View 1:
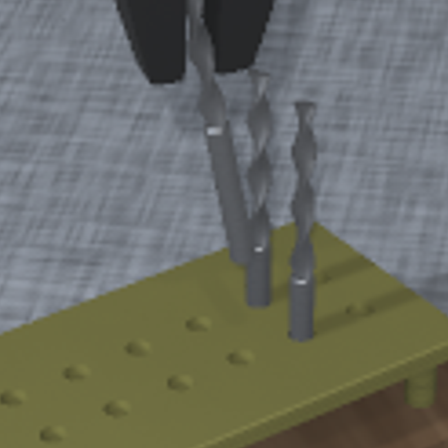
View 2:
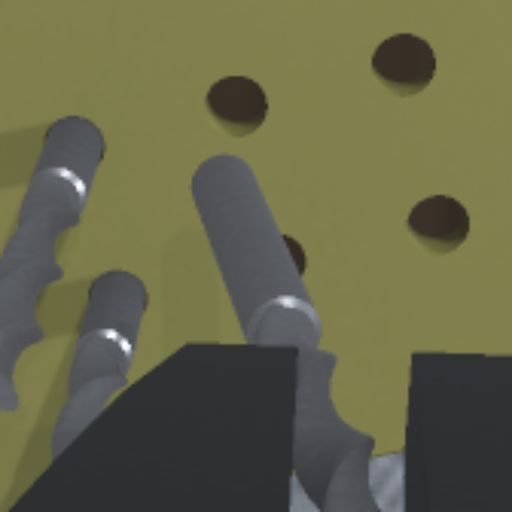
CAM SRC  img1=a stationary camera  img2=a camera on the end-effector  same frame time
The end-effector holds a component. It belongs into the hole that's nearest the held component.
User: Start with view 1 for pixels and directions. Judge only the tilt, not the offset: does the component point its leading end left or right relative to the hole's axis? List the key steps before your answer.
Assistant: Leading end at [243, 258]
30 mm back along its center line: [209, 91]
If it were straight, that would be at [243, 81]
The difference has a component of 34.2 px left
At about 7.02 px/mm, that's 34.2 / 7.02 = 4.9 mm
Its back end leans asin(4.9 / 30) = 9° that way, so its leading end points right
Answer: right
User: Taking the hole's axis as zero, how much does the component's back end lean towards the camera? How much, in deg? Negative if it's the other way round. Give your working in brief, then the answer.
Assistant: If it were straight, the component would be seen about 57° from end-on
It's seen about 54° from end-on
Its back end leans 57 - 54 = 3° towards the camera, so its leading end points away from the camera
Answer: 3
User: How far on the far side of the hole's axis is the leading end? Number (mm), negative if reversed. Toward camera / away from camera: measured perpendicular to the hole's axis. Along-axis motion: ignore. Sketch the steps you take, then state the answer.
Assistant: View 1: leading end at [243, 258], hole at [241, 358]
View 2: leading end at [222, 183], hole at [236, 106]
Let g be the gap along the axis, d the offset away from view 1's camera, and s the offset to the right in view 1
s ≈ 0.3 mm
In view 1 it looks 14.9 mm out along the axis: 0.82 g + 0.57 d = 14.9
In view 2 it looks 4.6 mm out along the axis: 0.29 g + 0.93 d - 0.22 s = 4.6
Solving: g = 18.7 mm, d = -0.8 mm
Answer: -0.8
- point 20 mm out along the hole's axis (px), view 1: [241, 247]
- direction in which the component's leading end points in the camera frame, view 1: [0.19, 0.77, 0.61]
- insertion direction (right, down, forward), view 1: [0.02, 0.83, 0.56]
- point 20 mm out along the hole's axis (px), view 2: [221, 204]
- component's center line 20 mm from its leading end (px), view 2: [271, 303]
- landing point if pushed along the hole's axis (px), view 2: [236, 94]
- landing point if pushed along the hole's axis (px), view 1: [243, 361]
